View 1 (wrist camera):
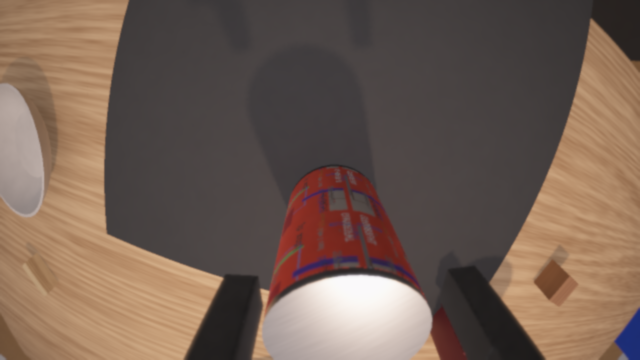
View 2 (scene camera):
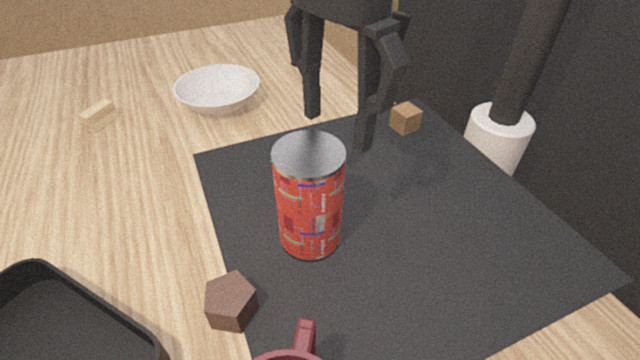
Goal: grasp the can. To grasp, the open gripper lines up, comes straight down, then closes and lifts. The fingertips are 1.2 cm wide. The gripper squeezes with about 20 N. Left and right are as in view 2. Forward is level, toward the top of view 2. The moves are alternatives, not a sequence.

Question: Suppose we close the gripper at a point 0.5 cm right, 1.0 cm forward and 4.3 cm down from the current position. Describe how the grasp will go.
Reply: The fingers miss it, and close on air.

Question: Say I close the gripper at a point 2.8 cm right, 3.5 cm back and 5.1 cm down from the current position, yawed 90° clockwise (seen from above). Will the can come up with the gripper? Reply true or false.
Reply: false
